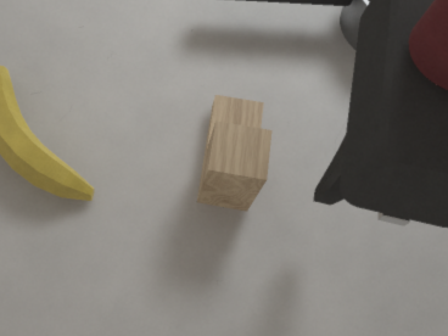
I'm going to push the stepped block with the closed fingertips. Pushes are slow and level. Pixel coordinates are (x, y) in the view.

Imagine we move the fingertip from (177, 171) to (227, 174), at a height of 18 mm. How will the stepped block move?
It slides, and turns counterclockwise by about 15° (seen from above).
